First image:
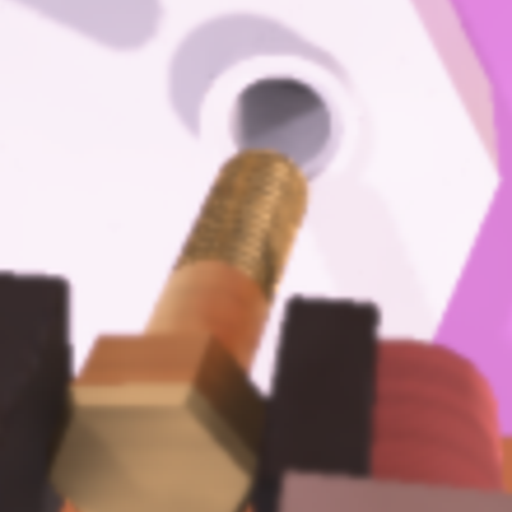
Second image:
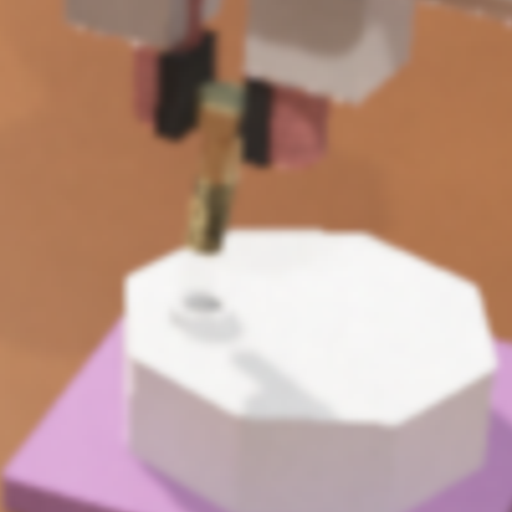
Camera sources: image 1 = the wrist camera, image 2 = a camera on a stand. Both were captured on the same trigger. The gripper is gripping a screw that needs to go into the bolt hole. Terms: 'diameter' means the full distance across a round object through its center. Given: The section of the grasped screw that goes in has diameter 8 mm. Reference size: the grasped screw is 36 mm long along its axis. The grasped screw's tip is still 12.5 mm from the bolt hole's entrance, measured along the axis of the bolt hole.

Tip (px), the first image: (262, 190)
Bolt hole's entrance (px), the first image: (277, 128)
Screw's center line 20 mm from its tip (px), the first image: (206, 327)
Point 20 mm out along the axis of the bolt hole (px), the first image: (251, 233)
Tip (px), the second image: (204, 248)
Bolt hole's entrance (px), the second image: (202, 299)
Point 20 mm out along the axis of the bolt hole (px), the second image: (206, 217)
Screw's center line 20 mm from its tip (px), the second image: (219, 165)
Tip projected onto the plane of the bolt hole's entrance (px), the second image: (202, 299)
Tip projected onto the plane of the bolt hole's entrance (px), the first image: (278, 129)
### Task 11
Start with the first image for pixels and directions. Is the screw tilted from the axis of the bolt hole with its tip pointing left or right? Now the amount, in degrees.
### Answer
Right, 4°
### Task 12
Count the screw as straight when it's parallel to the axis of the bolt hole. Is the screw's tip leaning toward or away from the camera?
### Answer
It's leaning toward the camera.
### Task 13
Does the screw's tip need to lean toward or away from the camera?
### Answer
It needs to lean away from the camera.
